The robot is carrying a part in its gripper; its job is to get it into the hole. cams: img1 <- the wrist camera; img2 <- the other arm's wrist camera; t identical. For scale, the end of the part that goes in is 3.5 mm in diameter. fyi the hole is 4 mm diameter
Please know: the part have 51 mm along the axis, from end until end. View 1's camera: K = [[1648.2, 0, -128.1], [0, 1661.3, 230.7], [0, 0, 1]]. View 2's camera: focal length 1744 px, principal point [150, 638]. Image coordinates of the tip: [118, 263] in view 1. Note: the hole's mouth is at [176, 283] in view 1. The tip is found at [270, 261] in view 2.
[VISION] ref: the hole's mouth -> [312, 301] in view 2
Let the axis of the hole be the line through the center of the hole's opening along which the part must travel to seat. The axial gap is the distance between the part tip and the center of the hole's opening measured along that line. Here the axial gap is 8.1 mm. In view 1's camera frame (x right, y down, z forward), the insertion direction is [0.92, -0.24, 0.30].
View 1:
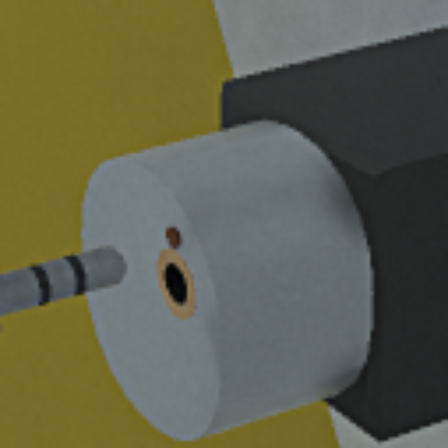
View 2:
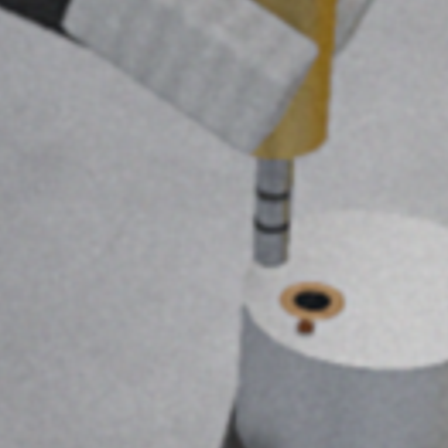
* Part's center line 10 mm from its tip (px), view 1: [17, 290]
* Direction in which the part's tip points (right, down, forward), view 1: [0.92, -0.22, 0.33]
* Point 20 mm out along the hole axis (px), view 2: [329, 123]
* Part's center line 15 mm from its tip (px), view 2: [276, 121]
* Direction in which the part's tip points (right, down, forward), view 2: [0.01, 0.68, 0.73]
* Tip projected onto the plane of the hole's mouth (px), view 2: [265, 330]
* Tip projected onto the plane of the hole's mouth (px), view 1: [197, 241]

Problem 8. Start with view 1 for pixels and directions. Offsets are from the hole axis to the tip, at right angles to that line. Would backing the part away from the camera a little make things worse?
No

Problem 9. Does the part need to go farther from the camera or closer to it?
Farther from the camera, by 6.3 mm.

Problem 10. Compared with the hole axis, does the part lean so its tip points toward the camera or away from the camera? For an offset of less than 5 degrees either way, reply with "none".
none

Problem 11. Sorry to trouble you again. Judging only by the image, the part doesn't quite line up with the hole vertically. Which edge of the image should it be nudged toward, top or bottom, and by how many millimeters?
Bottom, 3.2 mm

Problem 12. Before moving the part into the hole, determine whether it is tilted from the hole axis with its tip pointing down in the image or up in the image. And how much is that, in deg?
1 degree down
